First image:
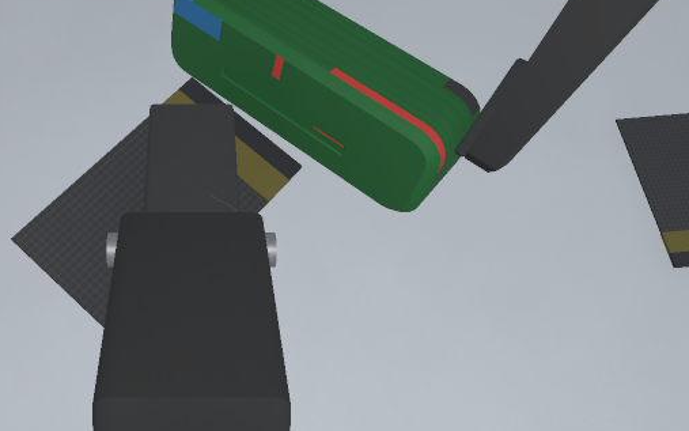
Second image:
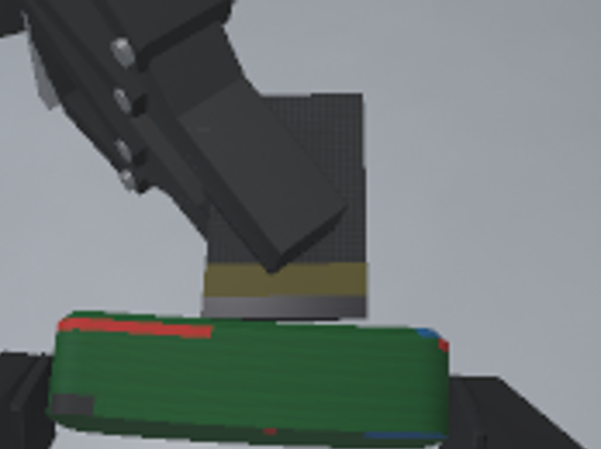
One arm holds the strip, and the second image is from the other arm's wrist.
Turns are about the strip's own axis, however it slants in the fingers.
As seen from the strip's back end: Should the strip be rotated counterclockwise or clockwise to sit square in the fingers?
Counterclockwise
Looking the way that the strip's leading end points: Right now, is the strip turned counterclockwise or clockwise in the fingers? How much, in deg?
14 degrees clockwise
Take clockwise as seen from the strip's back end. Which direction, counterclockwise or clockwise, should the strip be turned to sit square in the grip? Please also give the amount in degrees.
14 degrees counterclockwise
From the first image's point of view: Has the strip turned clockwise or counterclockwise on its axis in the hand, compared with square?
Clockwise
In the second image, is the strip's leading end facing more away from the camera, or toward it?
Toward
